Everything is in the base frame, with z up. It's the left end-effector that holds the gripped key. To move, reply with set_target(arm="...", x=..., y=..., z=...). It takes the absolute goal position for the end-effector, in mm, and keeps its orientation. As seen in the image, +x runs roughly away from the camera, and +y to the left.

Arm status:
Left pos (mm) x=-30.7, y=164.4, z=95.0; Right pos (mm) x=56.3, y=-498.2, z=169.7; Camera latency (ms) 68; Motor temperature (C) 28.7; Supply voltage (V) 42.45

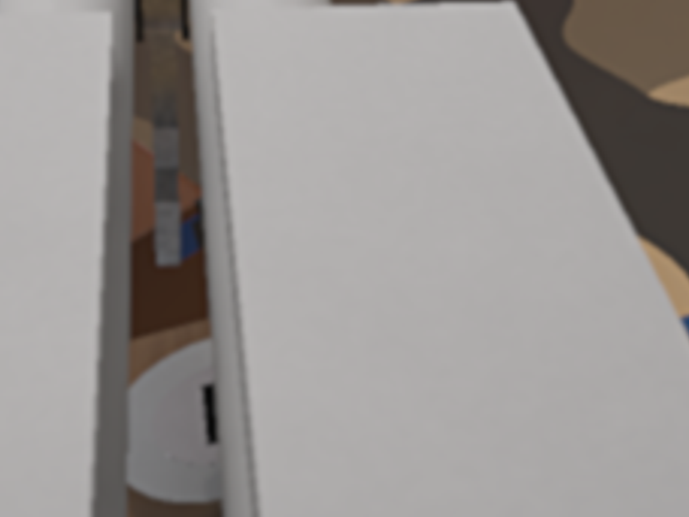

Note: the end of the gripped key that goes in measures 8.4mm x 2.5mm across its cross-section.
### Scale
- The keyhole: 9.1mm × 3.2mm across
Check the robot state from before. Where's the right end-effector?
x=56.3, y=-498.2, z=169.7
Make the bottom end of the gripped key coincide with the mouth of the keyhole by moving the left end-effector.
set_target(arm="left", x=-42.6, y=162.9, z=83.6)
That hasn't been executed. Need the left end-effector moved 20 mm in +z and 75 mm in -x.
set_target(arm="left", x=-105.7, y=164.4, z=115.0)
